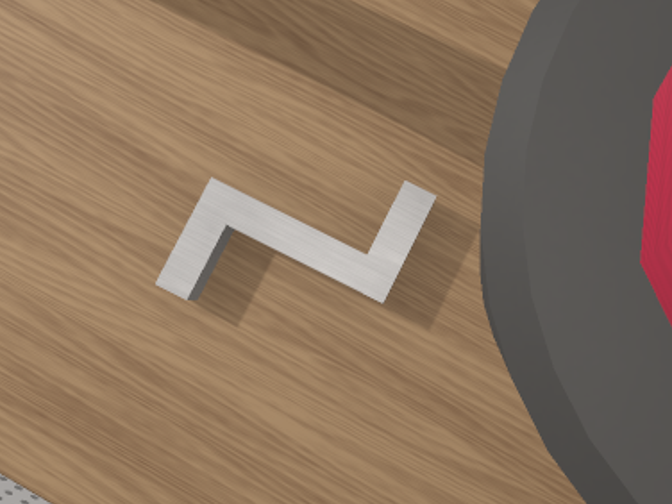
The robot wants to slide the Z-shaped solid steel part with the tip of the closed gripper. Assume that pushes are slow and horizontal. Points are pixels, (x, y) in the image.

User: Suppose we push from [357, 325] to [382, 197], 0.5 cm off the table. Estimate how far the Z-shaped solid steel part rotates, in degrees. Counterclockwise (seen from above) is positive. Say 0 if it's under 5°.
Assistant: 41
